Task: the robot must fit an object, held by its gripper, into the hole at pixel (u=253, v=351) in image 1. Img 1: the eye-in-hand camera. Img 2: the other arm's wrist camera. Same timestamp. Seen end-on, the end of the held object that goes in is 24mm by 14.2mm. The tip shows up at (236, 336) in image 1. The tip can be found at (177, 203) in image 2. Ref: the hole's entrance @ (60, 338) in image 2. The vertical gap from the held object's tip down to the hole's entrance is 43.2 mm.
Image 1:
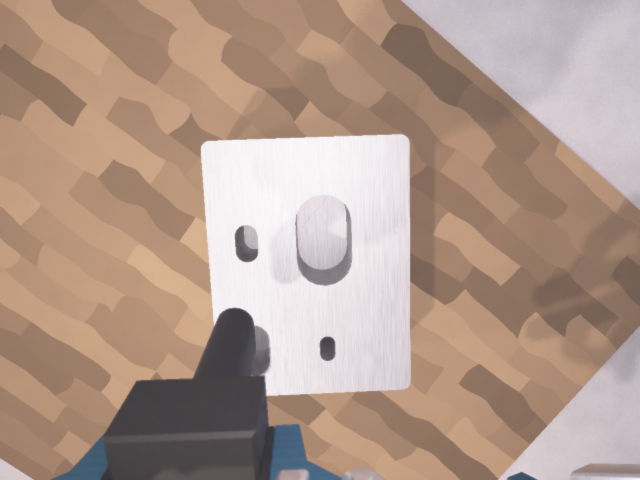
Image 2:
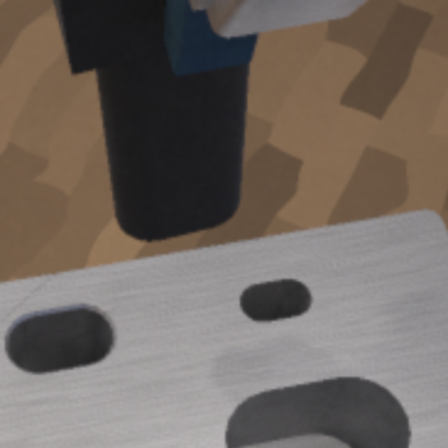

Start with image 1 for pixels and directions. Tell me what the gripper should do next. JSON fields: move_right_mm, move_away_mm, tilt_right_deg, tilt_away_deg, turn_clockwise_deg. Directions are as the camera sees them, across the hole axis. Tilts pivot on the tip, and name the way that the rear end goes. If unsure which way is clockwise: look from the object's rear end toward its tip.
{"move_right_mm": 8.6, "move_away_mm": 21.7, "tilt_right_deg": -2, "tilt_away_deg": -7, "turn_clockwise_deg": 0}

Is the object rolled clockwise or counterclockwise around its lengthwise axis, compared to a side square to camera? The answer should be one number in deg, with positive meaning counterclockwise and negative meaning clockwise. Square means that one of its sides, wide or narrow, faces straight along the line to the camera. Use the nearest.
19.8
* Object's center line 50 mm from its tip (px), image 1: (211, 418)
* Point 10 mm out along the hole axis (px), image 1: (251, 360)
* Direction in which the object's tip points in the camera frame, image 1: [-0.02, -0.29, 0.96]
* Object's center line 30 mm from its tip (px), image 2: (173, 89)
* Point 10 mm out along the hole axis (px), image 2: (59, 316)
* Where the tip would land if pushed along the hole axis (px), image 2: (159, 319)
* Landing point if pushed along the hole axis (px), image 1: (249, 303)
